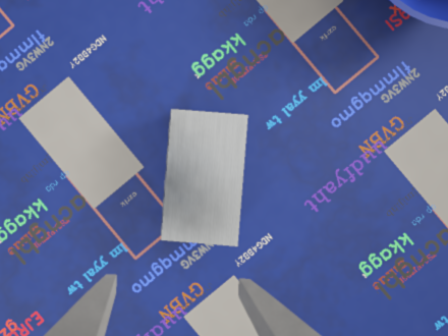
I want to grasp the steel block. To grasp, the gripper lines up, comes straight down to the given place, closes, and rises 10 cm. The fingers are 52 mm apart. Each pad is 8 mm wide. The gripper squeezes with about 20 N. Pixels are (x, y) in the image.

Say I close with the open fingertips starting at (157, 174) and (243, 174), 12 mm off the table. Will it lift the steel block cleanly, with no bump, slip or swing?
Yes
